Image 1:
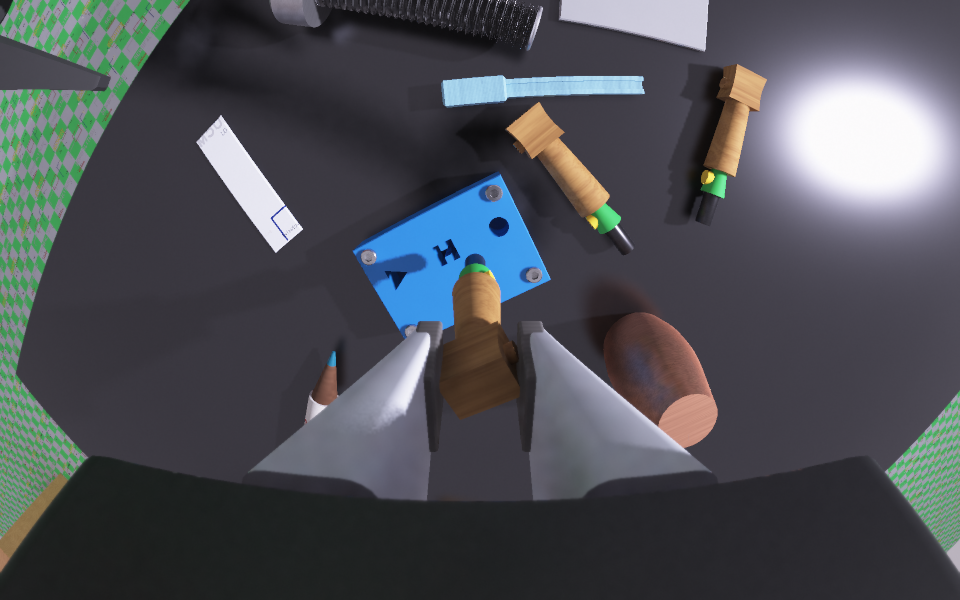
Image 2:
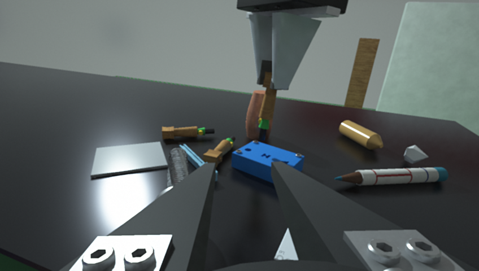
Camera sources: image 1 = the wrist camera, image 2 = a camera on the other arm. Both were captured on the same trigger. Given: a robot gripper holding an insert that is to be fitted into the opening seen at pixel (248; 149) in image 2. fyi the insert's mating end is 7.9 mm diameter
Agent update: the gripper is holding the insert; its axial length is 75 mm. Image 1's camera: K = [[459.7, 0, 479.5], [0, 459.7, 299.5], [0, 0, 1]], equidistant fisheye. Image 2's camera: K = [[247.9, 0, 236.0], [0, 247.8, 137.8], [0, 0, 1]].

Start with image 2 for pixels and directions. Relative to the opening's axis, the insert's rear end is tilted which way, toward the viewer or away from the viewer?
Away
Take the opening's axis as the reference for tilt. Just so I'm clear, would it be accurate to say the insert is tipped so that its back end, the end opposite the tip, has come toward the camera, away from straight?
No
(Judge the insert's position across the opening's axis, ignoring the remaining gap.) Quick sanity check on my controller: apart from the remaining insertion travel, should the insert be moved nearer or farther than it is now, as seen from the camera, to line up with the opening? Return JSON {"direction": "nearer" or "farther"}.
{"direction": "farther"}
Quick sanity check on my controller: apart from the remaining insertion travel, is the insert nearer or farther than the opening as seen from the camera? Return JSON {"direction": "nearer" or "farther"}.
{"direction": "nearer"}
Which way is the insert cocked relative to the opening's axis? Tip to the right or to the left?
Left
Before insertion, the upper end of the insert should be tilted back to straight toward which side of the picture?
Left
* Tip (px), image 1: (475,262)
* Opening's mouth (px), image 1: (498,226)
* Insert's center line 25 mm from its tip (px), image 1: (476,293)
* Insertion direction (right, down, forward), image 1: [0.00, -0.35, 0.94]
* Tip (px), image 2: (261,139)
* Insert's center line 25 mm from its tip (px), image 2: (265,118)
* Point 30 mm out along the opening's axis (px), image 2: (250,126)
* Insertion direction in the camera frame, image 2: [-0.06, 0.92, 0.38]
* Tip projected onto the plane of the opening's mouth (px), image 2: (260,151)
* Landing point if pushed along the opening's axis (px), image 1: (475,252)
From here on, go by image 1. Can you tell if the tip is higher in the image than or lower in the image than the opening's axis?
Lower
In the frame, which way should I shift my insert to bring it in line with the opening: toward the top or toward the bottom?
top
